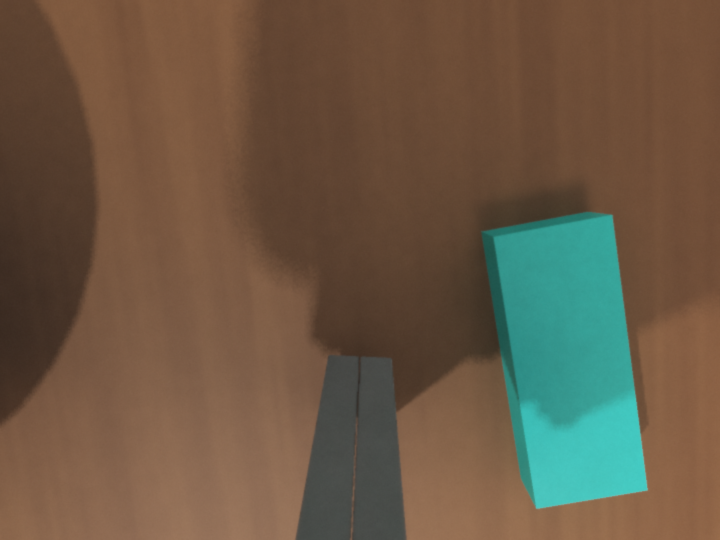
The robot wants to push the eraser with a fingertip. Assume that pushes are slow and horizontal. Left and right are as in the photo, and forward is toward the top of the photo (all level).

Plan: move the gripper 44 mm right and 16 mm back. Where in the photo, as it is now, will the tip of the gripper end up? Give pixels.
(593, 476)

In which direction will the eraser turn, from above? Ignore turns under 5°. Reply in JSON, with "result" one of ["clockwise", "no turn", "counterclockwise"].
{"result": "counterclockwise"}
